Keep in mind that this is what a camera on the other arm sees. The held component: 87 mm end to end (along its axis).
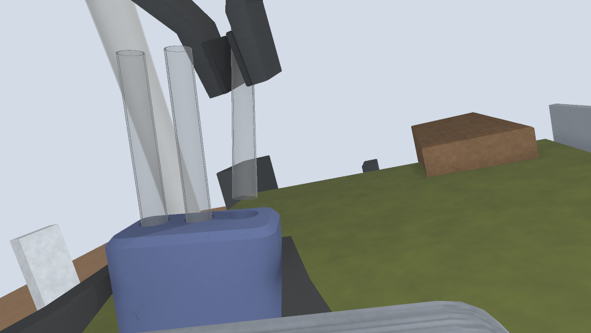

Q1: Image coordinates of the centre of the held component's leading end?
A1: (245, 197)
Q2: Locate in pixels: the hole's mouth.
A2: (243, 214)
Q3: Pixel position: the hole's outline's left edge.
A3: (228, 216)
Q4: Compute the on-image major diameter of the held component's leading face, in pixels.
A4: 25
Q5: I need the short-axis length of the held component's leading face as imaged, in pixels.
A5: 4
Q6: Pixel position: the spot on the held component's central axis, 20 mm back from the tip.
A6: (244, 143)
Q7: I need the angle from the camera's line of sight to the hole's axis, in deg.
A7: 75
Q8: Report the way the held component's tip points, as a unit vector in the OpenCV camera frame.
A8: [0.06, 0.97, -0.25]
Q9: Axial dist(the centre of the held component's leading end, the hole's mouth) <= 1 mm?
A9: No
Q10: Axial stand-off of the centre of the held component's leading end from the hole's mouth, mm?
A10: 5.5 mm
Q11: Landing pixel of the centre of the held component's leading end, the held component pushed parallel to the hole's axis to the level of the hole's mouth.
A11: (246, 213)
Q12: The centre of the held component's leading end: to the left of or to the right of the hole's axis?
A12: Right
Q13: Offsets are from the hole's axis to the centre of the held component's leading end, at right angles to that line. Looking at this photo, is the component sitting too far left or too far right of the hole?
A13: It's sitting too far right.
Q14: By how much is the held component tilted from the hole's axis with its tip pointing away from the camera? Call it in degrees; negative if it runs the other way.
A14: -21
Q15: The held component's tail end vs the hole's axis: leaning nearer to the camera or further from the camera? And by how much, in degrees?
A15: 21° further
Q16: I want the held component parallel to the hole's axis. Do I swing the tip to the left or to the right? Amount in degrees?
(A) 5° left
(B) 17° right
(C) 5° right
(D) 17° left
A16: C
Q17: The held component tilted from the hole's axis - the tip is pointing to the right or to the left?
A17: Left
